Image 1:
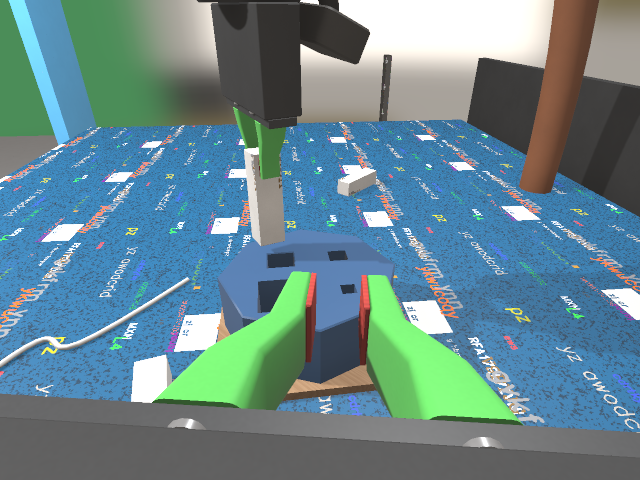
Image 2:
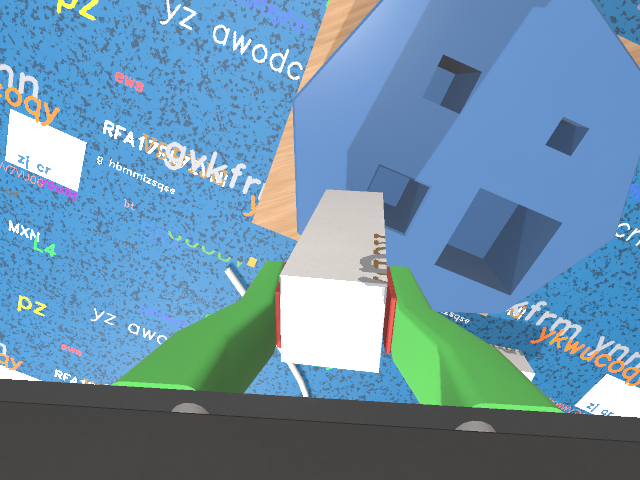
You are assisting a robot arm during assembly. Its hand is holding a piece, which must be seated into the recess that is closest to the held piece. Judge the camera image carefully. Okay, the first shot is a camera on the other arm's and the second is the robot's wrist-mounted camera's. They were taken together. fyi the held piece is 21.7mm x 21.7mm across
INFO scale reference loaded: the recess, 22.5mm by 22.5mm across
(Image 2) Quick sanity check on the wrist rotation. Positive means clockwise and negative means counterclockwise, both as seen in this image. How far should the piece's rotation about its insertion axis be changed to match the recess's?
21°

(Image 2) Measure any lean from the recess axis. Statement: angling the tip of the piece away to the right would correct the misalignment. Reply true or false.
false

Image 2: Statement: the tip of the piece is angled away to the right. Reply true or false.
true

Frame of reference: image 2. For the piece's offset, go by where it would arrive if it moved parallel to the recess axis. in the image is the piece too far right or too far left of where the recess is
too far left

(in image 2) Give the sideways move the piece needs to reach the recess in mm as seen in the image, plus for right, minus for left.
+17 mm

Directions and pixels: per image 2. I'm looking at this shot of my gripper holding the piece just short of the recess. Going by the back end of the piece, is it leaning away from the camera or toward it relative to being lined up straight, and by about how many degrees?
Toward the camera, 2°
